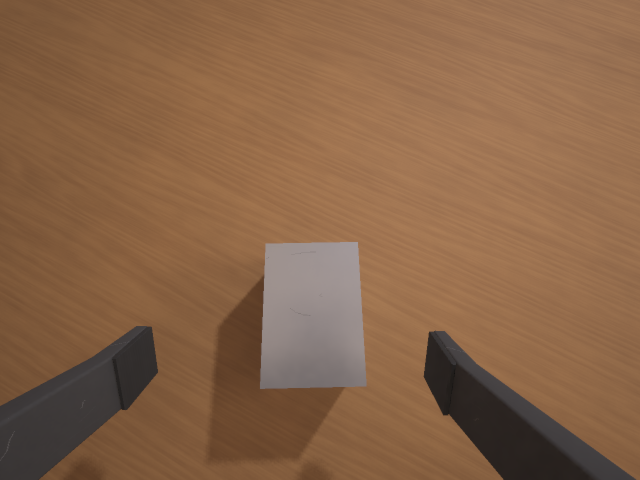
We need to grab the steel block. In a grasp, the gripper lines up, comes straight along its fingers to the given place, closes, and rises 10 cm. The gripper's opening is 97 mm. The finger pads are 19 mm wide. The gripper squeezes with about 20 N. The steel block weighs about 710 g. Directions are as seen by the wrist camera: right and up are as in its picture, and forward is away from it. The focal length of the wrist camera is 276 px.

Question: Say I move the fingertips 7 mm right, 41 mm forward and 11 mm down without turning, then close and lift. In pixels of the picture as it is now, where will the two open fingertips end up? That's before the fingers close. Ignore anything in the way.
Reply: (218, 339) and (409, 342)

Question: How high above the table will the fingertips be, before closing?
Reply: 9 mm

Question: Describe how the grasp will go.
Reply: It's held firmly, and lifts cleanly.
